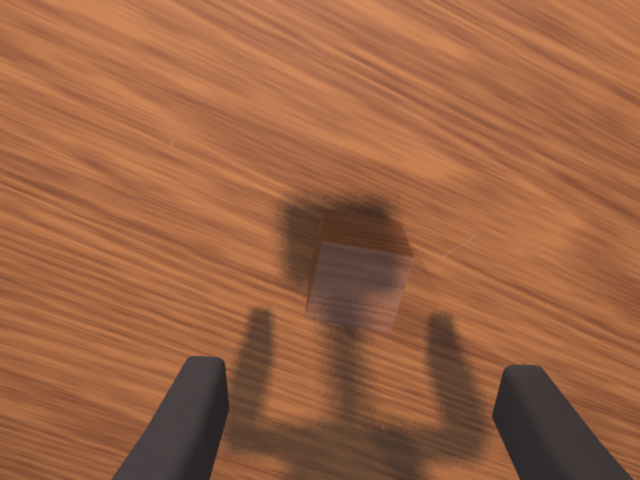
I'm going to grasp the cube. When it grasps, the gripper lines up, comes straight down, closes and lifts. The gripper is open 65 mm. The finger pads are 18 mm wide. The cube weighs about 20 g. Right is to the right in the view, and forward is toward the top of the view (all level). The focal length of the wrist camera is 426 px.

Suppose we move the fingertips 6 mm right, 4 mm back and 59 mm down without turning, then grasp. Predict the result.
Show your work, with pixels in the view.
Open fingertips: (278, 280) and (454, 284)
Their height above the table: 25 mm
Way in: clear.
The fingers overlap it by 7 mm from their tips.
Width at the pads: 33 mm
Once gripped, the pads press on it about 5° from head-on.
Weight: about 20 g
Center of mass: (355, 267), 1 mm horizontally from the middle of where it's gripped
The pads can hold that.
Answer: It's held firmly, and lifts cleanly.

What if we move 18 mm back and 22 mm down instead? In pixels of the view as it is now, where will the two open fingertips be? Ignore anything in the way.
(248, 379) and (460, 384)
